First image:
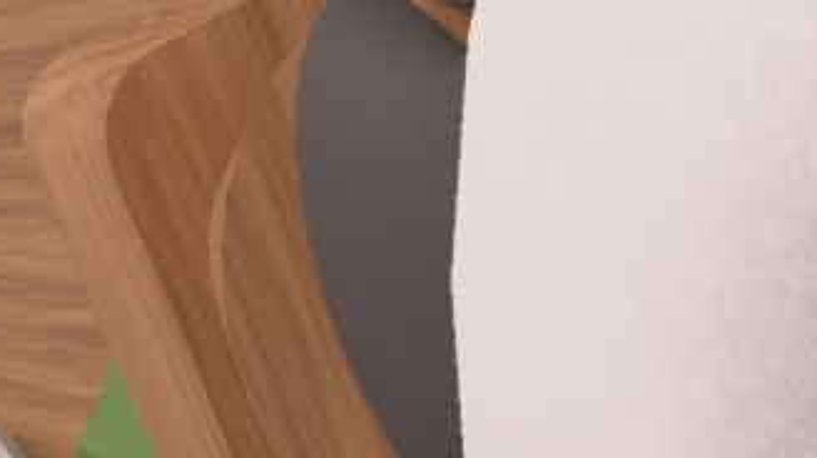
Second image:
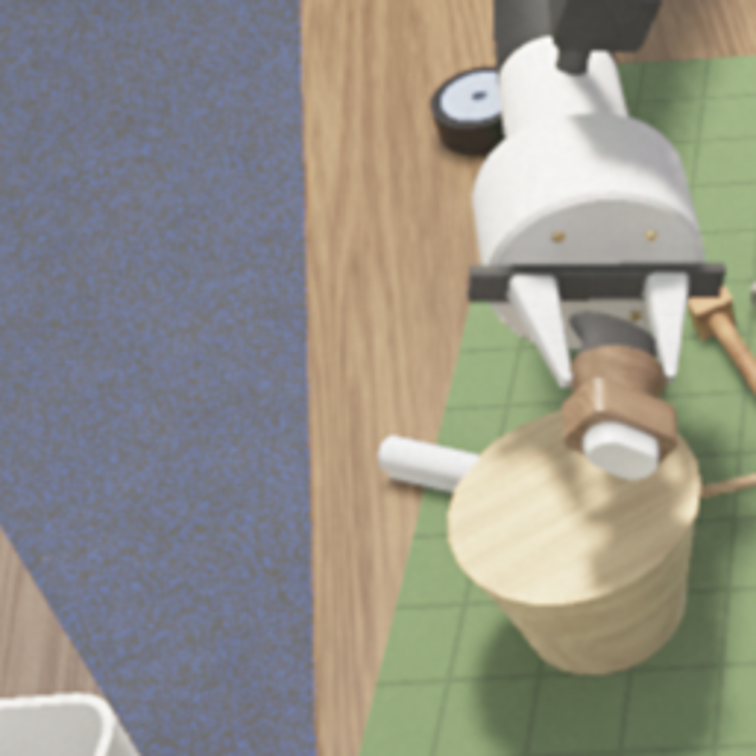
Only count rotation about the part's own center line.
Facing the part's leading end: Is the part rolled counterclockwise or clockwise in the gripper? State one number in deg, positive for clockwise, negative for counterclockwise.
28
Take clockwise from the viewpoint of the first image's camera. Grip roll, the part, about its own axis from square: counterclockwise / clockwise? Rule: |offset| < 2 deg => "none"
Counterclockwise
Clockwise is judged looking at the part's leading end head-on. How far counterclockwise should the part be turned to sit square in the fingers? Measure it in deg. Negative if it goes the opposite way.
28
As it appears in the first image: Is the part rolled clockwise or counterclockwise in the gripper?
Counterclockwise
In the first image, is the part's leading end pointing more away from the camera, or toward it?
Away
